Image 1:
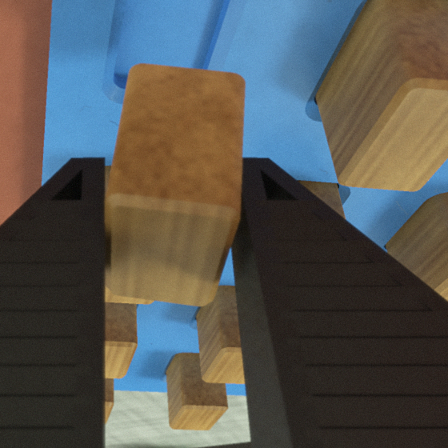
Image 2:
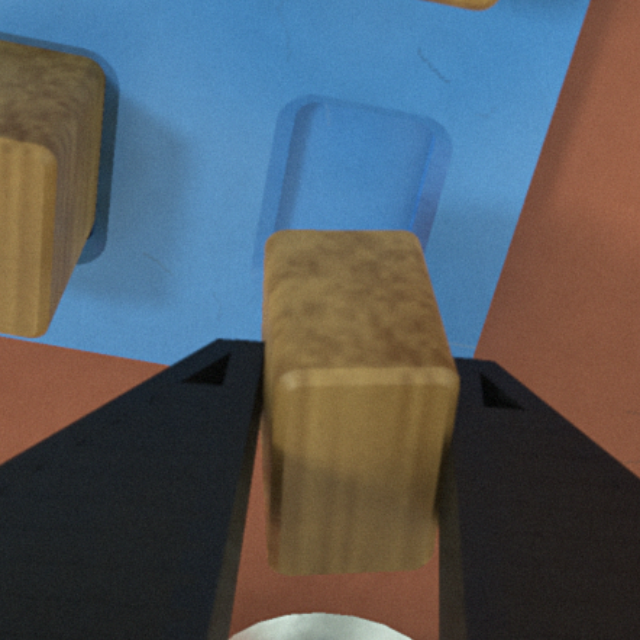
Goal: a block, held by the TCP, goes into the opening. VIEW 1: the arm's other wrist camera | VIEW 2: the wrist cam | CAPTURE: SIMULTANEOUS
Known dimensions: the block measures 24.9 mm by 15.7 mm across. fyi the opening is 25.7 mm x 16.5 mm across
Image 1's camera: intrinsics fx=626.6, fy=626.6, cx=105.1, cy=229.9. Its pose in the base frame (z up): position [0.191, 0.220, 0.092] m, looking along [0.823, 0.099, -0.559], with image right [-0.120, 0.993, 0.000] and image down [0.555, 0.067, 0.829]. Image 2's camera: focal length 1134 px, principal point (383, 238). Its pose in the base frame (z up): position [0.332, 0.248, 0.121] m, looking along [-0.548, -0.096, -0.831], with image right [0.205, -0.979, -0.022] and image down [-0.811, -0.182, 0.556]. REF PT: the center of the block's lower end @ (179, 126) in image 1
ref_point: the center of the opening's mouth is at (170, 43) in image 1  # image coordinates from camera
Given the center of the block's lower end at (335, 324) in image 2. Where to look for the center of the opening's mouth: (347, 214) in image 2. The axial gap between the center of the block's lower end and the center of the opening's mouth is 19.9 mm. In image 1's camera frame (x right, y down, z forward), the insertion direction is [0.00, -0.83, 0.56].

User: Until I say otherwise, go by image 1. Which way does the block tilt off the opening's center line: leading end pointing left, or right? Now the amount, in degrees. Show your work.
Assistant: Leading end at (179, 126)
20 mm back along its center line: (166, 239)
If it were straight, that would be at (189, 238)
The difference has a component of 23.0 px left
At about 7.65 px/mm, that's 23.0 / 7.65 = 3.0 mm
Its rear end leans asin(3.0 / 20) = 9° that way, so its leading end points right
Answer: right, 9 deg

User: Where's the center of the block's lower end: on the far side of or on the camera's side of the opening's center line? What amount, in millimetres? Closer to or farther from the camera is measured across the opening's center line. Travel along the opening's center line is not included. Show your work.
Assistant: Image 1: leading end at (179, 126), opening at (170, 43)
Image 2: leading end at (335, 324), opening at (347, 214)
Let g be the gap along the axis, d the offset away from image 1's camera, and s the offset to the right in image 1
s ≈ 0.4 mm
In image 1 it looks 11.9 mm out along the axis: 0.64 g + 0.77 d = 11.9
In image 2 it looks 11.7 mm out along the axis: 0.54 g - 0.83 d + 0.14 s = 11.7
Solving: g = 19.9 mm, d = -1.1 mm
Answer: camera's side, 1.1 mm

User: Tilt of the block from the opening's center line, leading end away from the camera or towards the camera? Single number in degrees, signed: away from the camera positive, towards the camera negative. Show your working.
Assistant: If it were straight, the block would be seen about 47° from end-on
It's seen about 48° from end-on
Its rear end leans 48 - 47 = 1° away from the camera, so its leading end points towards the camera
Answer: -1

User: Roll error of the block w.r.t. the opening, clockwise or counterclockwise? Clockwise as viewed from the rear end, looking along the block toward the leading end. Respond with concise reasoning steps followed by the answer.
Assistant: Across its leading end, its midline runs from (133, 121) to (225, 131)
Matched to the opening, that would run from (134, 117) to (224, 135)
So it's rolled about 7° counterclockwise
Answer: counterclockwise

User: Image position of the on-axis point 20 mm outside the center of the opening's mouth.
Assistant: (177, 132)

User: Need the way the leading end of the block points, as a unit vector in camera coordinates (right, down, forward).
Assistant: [0.15, -0.83, 0.53]

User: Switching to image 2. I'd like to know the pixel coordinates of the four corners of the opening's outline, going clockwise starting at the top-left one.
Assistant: (296, 106), (439, 134), (392, 309), (263, 286)

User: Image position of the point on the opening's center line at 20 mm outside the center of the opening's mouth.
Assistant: (338, 316)

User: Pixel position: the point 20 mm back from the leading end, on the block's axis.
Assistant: (356, 457)

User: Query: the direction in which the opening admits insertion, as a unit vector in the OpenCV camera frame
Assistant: [0.02, -0.56, 0.83]

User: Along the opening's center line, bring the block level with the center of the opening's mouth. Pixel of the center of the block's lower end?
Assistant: (345, 221)

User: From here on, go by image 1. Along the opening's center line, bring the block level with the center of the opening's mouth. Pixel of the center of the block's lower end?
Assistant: (171, 38)
